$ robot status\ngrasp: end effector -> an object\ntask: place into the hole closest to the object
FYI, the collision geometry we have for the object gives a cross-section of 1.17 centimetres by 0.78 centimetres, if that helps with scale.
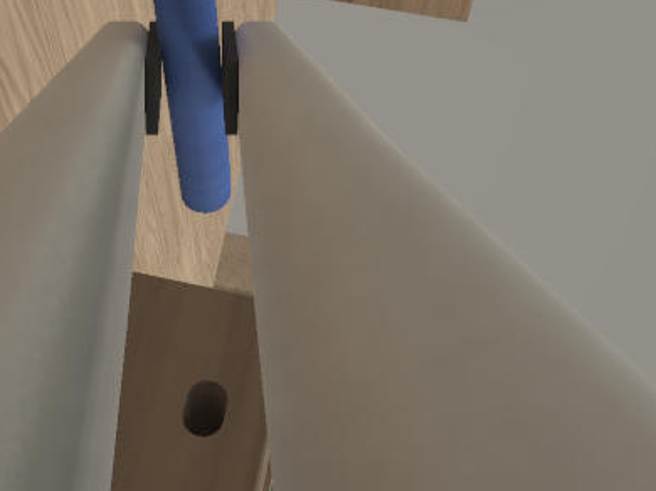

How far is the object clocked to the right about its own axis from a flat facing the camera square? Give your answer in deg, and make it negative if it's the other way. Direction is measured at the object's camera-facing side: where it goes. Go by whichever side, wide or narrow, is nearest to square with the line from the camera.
-5
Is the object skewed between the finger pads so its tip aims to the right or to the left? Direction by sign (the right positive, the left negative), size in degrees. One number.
4
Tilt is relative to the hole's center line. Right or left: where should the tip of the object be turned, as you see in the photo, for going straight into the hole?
left
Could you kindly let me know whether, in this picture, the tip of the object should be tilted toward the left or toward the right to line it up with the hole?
The tip should be tilted toward the left.
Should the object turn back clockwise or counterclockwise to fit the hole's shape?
clockwise
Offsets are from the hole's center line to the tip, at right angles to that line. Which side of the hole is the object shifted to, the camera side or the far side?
The camera side, 3.0 mm.
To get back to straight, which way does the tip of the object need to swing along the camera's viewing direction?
Toward the camera
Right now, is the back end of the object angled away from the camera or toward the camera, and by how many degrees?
Toward the camera, 2 degrees
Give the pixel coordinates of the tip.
(205, 182)
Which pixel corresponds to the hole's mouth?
(205, 408)
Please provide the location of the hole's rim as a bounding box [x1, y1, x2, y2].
[182, 380, 227, 436]
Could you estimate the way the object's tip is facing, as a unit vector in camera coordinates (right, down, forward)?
[0.07, 0.68, 0.73]
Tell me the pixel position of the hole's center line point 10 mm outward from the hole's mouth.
(205, 385)
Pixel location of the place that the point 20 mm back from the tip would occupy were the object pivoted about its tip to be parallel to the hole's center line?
(207, 97)
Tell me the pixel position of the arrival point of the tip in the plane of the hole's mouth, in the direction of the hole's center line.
(202, 421)
